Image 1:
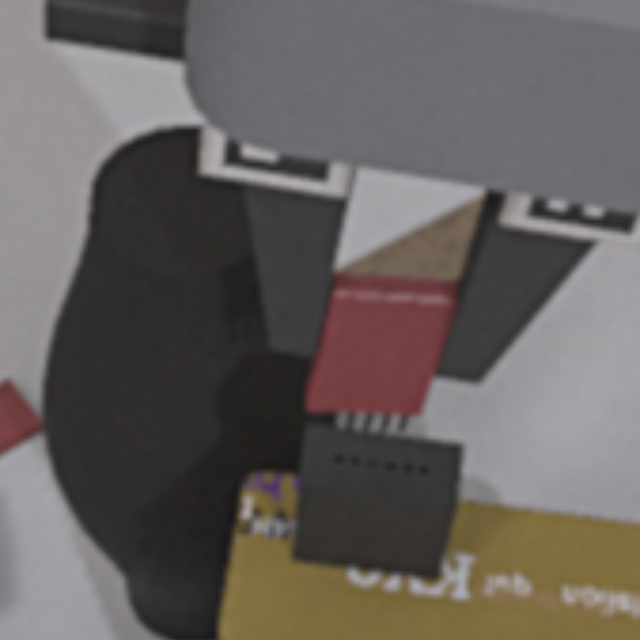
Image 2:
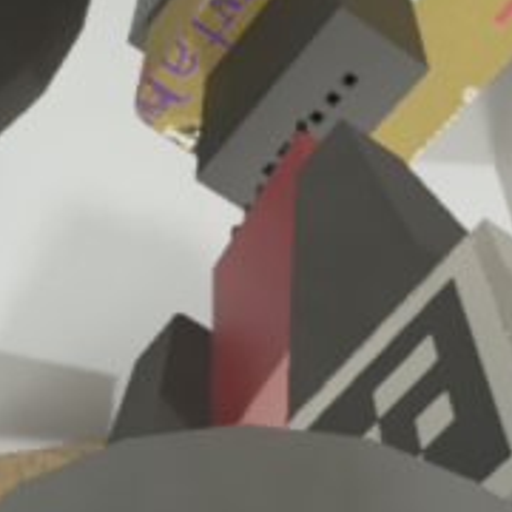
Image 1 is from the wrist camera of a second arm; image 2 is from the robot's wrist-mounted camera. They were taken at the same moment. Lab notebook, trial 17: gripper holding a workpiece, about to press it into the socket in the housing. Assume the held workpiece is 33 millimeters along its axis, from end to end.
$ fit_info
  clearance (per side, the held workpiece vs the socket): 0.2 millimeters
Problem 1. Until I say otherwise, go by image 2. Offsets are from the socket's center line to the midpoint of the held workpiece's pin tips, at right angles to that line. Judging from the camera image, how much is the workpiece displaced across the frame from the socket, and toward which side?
4.1 mm toward the left
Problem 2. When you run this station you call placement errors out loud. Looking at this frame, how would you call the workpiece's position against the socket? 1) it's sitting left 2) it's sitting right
1
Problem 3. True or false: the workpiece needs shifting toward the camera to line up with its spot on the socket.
True
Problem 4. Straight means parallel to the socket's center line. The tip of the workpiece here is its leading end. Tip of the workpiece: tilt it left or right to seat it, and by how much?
Right by 2.5°
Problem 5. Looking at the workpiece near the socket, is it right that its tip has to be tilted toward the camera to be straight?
Yes
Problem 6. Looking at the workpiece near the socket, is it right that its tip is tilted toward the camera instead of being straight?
No
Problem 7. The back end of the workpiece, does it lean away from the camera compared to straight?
No
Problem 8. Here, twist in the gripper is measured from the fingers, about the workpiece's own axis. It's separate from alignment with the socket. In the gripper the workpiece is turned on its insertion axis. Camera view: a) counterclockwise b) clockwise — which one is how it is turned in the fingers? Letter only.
a
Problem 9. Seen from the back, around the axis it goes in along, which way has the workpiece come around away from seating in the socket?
Counterclockwise
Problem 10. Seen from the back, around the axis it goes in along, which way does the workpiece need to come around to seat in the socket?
Clockwise
